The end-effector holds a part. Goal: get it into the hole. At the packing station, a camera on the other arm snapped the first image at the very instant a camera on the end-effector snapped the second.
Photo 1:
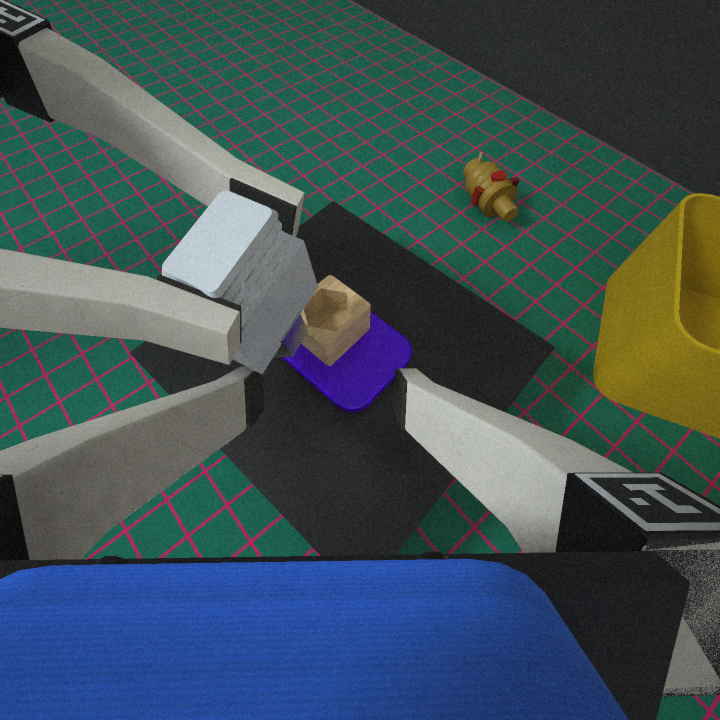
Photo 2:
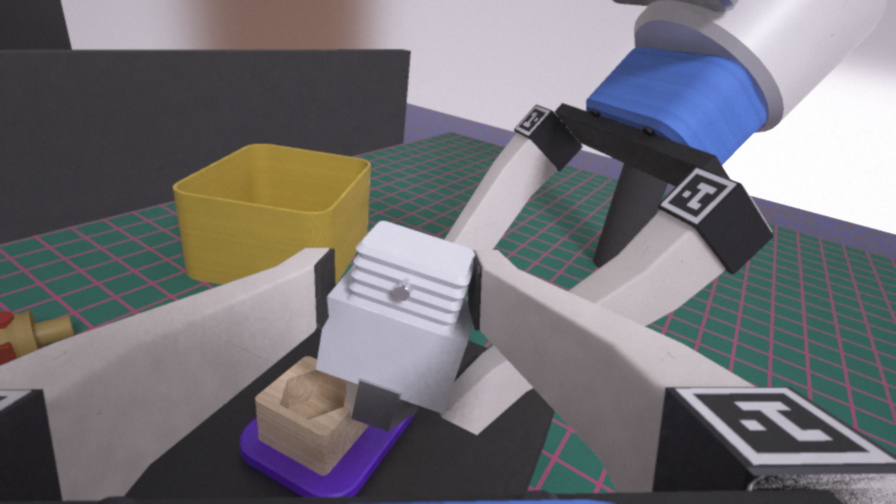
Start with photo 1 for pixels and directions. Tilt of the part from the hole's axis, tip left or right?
right
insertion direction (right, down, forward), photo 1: [0.00, 0.43, 0.90]
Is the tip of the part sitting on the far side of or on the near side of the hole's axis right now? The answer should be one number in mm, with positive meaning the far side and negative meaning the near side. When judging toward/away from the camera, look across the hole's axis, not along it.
-16
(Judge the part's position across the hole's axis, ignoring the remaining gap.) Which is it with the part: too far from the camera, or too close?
Too close to the camera, 16 mm.
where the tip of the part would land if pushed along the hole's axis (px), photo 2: [378, 425]
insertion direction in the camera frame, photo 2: [-0.12, 0.88, 0.47]
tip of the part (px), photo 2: [380, 402]
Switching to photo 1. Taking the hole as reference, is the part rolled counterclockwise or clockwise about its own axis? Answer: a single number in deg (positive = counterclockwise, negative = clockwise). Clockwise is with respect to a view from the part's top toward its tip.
+14
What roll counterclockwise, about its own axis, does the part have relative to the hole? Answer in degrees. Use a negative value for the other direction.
+14
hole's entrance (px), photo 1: [328, 309]
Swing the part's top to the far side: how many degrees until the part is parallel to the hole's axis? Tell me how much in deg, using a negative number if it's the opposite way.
+6
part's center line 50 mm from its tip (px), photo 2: [408, 295]
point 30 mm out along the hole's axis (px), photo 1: [322, 270]
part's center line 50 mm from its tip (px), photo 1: [240, 274]
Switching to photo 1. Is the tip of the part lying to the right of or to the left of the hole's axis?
left
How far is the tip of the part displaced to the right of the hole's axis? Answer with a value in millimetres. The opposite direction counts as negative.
-27
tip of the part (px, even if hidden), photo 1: [279, 334]
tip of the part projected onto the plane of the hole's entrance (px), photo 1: [284, 346]
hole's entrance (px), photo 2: [315, 392]
